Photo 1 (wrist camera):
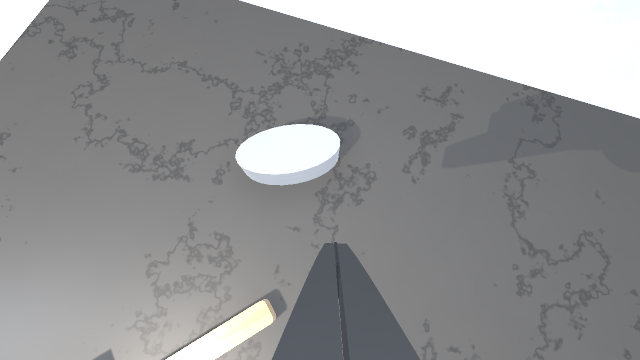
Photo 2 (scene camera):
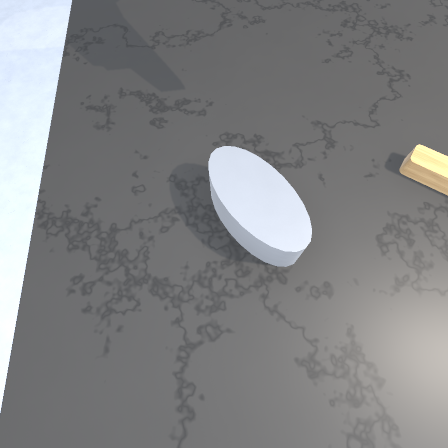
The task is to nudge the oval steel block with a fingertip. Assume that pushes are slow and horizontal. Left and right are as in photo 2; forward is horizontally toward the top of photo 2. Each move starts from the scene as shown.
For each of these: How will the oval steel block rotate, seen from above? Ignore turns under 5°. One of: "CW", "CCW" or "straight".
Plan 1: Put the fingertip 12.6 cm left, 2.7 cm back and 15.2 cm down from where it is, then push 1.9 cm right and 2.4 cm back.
straight
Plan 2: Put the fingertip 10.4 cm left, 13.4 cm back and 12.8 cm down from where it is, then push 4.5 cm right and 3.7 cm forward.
CCW
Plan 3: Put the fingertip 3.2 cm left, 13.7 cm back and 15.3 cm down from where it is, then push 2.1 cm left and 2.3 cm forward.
straight
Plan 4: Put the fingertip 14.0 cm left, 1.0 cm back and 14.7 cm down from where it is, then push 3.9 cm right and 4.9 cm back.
straight
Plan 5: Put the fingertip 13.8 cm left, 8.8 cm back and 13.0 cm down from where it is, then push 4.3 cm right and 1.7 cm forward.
CW
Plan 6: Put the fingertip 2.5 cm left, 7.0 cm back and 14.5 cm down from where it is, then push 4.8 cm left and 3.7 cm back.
CW
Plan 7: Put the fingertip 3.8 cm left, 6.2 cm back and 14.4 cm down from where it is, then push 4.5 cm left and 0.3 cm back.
CCW
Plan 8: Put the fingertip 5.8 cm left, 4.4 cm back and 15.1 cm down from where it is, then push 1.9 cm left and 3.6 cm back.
straight
